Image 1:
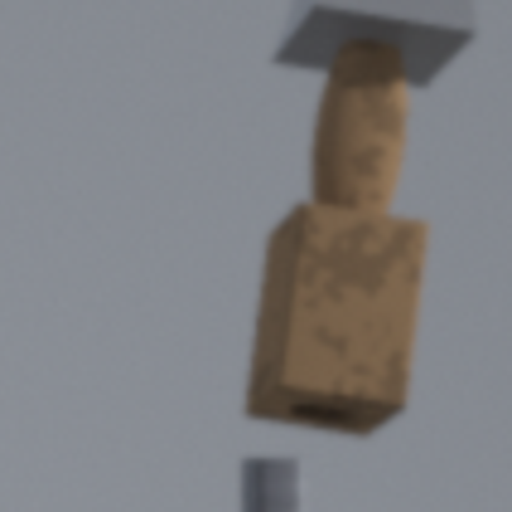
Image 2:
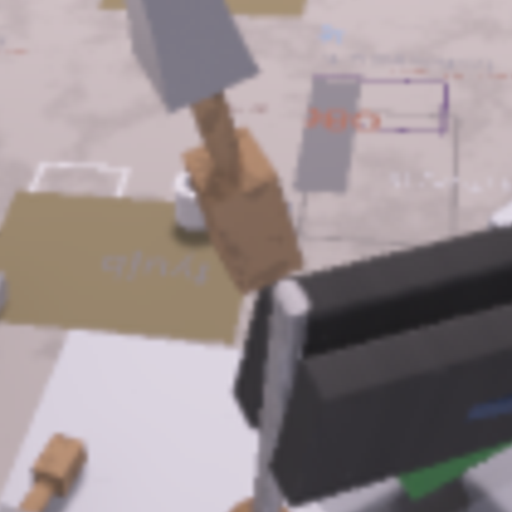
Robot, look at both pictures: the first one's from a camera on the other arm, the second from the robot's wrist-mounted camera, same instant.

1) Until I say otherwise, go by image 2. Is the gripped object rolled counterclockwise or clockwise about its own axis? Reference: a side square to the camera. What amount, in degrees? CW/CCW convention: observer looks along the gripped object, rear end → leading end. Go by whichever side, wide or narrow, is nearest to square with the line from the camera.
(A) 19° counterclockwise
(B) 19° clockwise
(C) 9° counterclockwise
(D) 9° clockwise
C

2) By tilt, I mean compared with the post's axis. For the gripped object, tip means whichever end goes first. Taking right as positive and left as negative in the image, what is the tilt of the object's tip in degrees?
17°

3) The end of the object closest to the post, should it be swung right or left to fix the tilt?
It should be swung left.

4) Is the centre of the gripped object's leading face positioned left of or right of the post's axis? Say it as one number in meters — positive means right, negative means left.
-0.0045

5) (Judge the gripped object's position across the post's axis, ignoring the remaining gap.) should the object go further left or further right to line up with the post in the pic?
further right

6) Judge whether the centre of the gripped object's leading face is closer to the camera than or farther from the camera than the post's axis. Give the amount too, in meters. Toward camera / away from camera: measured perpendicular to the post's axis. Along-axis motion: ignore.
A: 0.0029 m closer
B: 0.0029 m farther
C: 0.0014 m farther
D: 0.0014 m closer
B

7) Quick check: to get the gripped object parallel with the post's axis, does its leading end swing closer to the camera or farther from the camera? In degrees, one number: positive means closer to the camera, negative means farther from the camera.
-4
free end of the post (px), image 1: (274, 458)
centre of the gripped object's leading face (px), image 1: (323, 413)
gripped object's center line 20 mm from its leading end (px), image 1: (354, 174)
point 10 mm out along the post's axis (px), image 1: (274, 328)
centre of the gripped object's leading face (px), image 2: (258, 256)
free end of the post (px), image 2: (291, 297)
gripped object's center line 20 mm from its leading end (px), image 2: (218, 134)
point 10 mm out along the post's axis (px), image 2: (297, 245)
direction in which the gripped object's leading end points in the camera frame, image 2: [0.27, 0.76, 0.59]
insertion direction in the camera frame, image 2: [0.00, 0.71, 0.70]
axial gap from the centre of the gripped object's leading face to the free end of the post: 0.0034 m
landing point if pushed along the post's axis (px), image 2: (256, 273)
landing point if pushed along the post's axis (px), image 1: (322, 457)

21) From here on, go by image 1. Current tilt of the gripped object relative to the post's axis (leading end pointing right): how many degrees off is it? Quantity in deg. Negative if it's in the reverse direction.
-7

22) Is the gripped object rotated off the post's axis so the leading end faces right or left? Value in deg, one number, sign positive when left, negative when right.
+7
